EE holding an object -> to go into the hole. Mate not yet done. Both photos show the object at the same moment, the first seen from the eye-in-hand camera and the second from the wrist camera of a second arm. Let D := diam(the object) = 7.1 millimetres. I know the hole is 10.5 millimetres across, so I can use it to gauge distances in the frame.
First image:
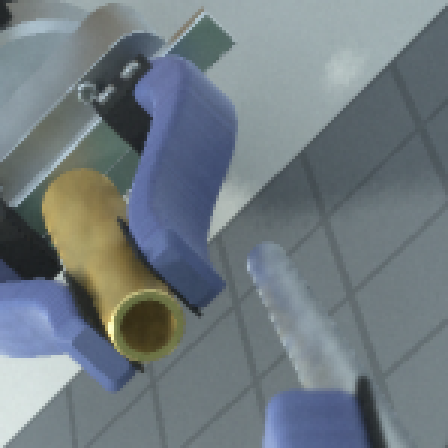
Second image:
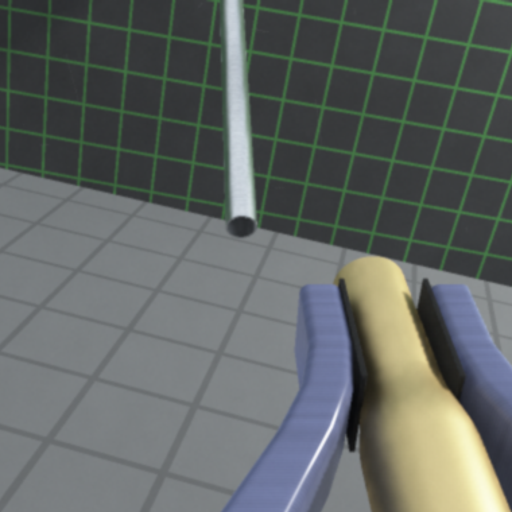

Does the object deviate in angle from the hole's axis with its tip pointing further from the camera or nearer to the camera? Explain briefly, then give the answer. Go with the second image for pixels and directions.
Tip at (241, 227)
50 mm back along its center line: (235, 93)
If it were straight, that would be at (232, 132)
The difference has a component of 38.5 px nearer to the camera
At about 3.52 px/mm, that's 38.5 / 3.52 = 10.9 mm
Its tail end leans asin(10.9 / 50) = 13° that way, so its tip points further from the camera
=> Further

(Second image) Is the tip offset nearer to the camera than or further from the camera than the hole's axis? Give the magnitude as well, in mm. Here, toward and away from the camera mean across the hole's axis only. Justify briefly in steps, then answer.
The second image: tip at (241, 227), hole at (367, 285)
The first image: tip at (267, 262), hole at (148, 326)
Let g be the gap along the axis, d the offset away from the second image's camera, and s the offset to the right in the second image
s ≈ -23.5 mm
In the second image it looks 20.6 mm out along the axis: 0.61 g - 0.79 d - 0.1 s = 20.6
In the first image it looks 0.4 mm out along the axis: 0.36 g + 0.93 d + 0.04 s = 0.4
Solving: g = 21.2 mm, d = -6.8 mm
=> Nearer, 6.8 mm

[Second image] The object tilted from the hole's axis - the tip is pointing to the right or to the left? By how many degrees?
Left, 4°
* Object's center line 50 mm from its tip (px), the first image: (293, 308)
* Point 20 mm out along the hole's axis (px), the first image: (168, 362)
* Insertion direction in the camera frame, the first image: [-0.08, -0.38, 0.92]
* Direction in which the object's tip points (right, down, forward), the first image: [0.09, -0.24, 0.97]
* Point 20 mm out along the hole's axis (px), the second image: (351, 232)
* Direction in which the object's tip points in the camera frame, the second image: [0.01, 0.77, -0.63]
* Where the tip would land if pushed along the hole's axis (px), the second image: (246, 282)
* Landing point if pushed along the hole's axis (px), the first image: (239, 229)

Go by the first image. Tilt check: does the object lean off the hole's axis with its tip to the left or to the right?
Right

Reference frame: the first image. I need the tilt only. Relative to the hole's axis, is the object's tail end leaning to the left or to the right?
Left
